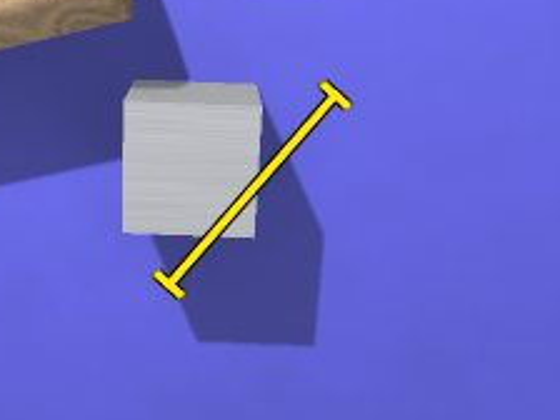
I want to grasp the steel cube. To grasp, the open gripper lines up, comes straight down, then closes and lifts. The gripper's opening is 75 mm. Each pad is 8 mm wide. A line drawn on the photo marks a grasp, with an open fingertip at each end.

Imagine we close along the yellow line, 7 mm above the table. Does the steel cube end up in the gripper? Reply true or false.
false
